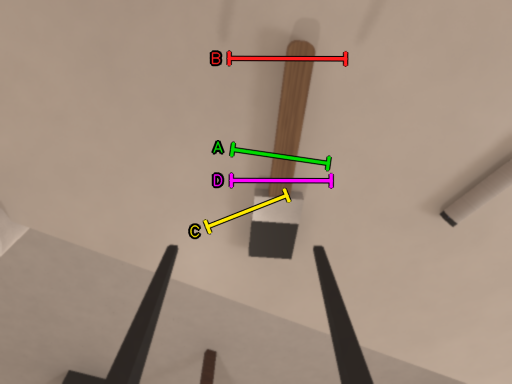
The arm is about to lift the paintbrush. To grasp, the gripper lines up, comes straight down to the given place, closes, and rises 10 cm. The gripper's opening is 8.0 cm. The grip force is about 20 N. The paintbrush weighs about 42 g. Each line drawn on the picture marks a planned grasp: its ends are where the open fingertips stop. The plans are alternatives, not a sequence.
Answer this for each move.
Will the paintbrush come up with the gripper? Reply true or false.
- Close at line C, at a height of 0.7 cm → false
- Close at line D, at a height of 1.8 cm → false
